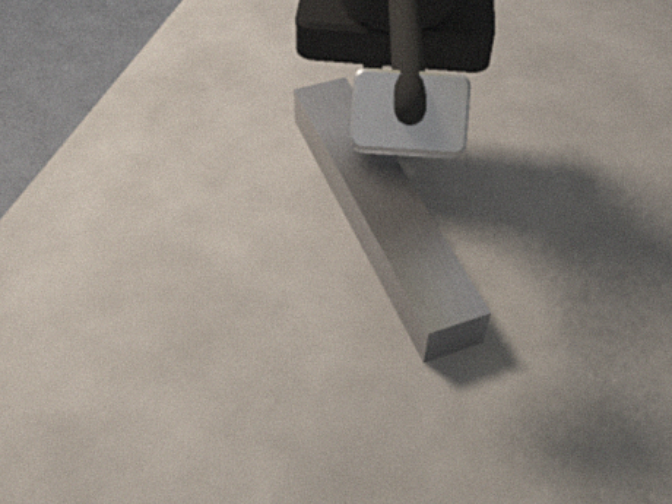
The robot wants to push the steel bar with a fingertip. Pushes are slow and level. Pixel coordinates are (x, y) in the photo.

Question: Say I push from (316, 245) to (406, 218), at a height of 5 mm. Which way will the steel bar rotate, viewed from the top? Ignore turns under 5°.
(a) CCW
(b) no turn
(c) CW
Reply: a
